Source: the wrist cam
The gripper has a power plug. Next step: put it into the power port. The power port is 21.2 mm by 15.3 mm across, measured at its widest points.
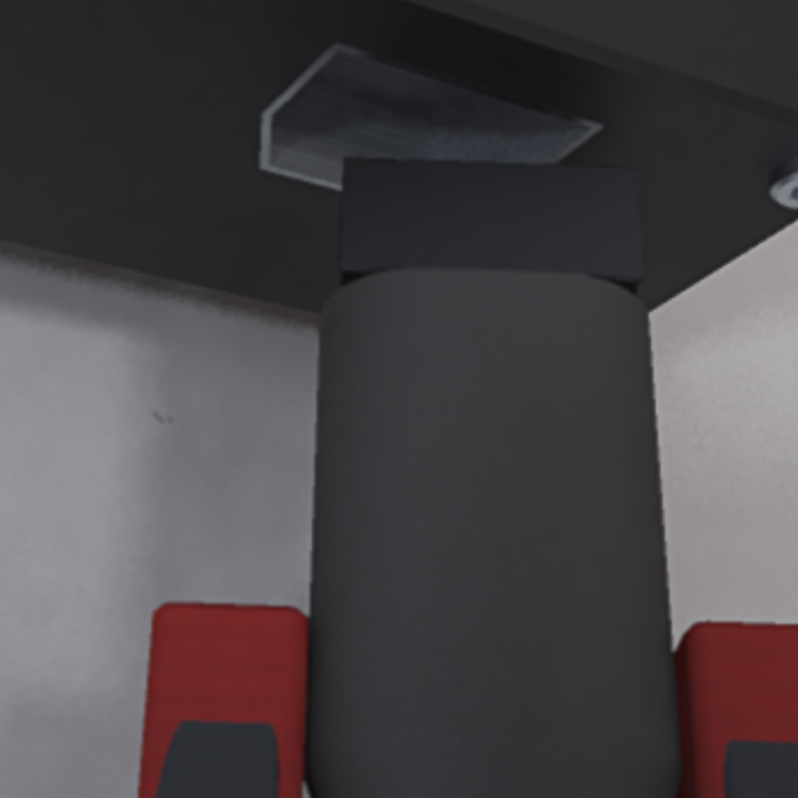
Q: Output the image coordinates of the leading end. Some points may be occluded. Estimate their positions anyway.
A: [480, 215]

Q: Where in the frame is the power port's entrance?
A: [409, 141]

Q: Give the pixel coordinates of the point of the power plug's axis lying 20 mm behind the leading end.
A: [484, 465]

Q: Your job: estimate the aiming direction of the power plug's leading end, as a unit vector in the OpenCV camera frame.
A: [0.03, -0.84, 0.55]

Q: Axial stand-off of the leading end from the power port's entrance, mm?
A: 3 mm

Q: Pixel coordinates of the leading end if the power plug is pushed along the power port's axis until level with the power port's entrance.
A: [476, 176]

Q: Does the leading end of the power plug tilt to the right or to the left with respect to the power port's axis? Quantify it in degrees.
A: Right, 3 degrees

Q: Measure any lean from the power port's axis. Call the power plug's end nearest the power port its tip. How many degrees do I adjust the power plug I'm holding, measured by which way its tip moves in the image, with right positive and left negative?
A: -3°

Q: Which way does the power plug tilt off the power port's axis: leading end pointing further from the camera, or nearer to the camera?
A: Further

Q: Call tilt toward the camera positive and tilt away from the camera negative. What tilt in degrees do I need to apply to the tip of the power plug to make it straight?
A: +3°

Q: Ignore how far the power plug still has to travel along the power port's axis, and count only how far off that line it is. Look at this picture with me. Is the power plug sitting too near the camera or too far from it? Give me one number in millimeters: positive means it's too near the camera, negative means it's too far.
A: -6 mm

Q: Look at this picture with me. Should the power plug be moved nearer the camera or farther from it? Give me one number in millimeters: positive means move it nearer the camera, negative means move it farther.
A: +6 mm

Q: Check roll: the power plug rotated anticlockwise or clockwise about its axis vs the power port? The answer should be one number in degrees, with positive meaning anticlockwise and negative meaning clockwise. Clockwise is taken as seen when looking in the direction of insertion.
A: +30

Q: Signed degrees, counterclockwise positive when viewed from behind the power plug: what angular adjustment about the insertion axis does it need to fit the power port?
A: -30
